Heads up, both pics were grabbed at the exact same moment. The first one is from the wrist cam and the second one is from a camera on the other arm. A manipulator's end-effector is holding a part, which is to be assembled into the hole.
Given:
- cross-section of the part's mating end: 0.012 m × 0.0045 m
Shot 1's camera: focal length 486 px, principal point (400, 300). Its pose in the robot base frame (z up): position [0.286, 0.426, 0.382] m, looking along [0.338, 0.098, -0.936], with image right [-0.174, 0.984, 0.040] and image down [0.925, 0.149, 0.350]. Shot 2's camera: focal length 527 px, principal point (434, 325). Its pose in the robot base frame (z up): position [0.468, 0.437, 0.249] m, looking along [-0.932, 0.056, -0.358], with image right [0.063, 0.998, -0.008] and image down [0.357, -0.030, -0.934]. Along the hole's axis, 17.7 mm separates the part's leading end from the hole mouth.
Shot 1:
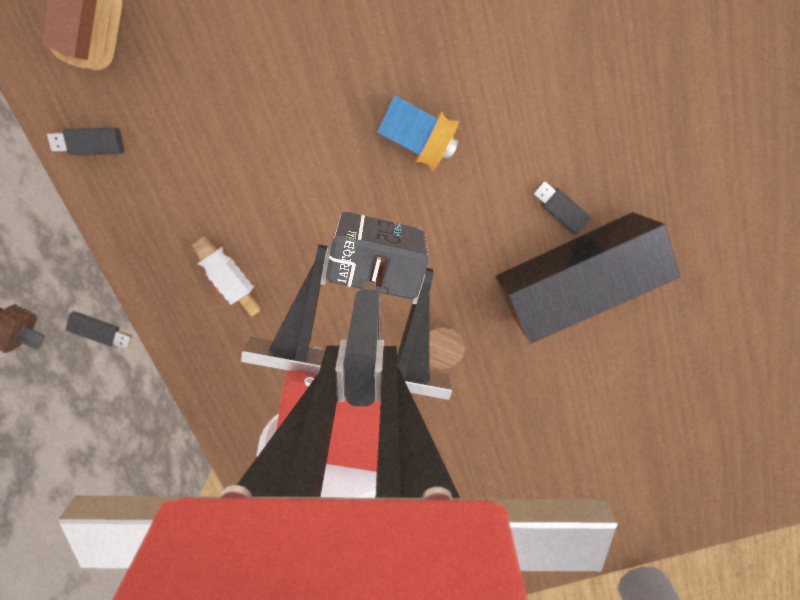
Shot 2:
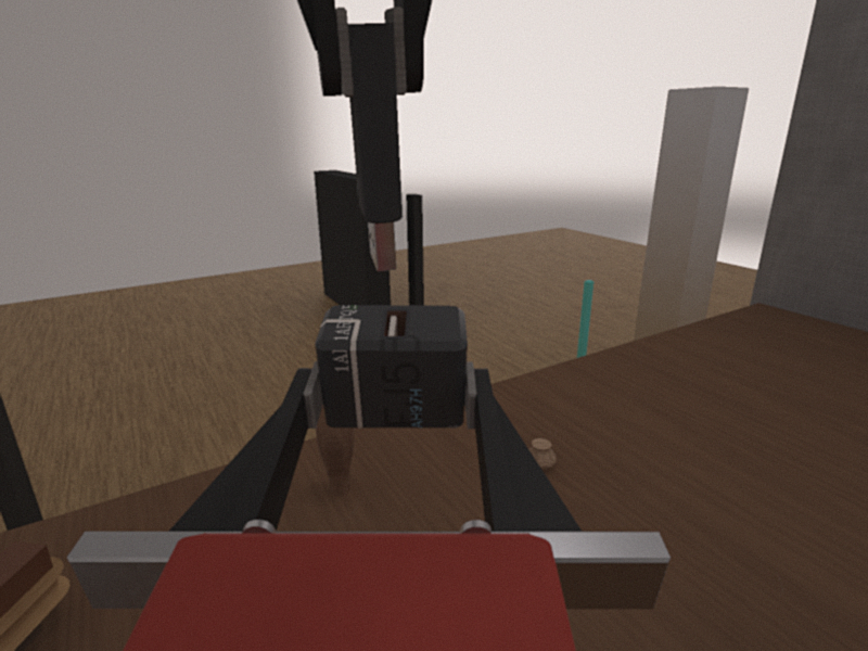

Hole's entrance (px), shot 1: (378, 272)
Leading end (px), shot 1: (369, 296)
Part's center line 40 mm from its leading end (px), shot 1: (362, 361)
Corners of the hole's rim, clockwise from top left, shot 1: (375, 256), (388, 259), (381, 287), (368, 284)
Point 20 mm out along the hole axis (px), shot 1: (376, 298)
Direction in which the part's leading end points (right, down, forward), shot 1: [0.00, -0.47, 0.88]
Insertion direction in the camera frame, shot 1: [-0.01, -0.52, 0.86]
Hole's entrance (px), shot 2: (395, 323)
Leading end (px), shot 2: (383, 261)
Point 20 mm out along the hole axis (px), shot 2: (393, 250)
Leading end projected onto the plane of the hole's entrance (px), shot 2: (386, 325)
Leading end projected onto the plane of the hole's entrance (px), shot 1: (372, 273)
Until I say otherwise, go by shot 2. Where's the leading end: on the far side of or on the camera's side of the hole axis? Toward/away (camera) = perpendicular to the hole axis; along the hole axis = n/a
Camera's side
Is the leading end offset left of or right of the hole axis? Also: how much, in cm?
Left, 0.2 cm
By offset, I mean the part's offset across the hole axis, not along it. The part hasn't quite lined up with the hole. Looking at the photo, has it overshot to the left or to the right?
It has overshot to the left.
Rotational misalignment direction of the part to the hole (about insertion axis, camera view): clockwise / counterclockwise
counterclockwise
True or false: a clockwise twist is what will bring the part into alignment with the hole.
True
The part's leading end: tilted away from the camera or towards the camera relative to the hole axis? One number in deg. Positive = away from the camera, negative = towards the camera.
-3
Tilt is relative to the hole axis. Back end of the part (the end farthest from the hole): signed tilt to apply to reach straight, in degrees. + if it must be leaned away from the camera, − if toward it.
-3°
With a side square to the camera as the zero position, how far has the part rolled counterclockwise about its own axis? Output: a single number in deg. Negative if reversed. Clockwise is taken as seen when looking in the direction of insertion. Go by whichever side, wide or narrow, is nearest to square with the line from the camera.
7
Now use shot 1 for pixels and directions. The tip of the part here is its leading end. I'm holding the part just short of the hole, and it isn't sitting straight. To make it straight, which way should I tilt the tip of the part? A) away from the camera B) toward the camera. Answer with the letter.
B
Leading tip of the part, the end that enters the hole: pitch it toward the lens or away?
Toward the lens
